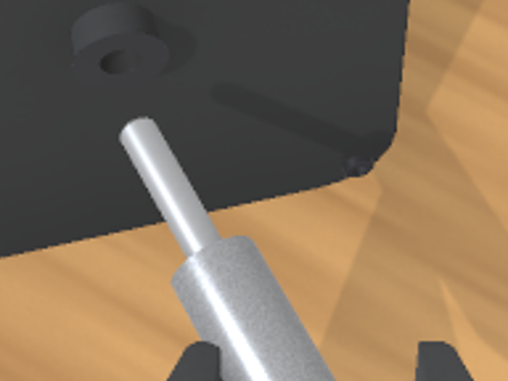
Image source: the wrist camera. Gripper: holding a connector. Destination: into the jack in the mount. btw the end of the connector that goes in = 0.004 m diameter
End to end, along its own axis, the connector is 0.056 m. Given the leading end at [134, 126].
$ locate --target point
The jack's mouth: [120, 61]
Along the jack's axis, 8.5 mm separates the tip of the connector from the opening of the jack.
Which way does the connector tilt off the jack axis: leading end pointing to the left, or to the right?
Left
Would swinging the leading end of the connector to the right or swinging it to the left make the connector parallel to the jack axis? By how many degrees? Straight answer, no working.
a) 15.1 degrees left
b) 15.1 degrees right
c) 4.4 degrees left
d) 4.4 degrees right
b
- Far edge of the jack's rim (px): [123, 73]
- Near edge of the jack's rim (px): [118, 49]
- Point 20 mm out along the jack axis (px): [155, 223]
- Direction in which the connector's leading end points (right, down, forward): [-0.49, -0.77, 0.40]
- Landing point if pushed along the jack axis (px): [120, 60]
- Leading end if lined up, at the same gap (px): [135, 127]
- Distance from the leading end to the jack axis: 0.3 mm
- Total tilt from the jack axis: 15.1 degrees
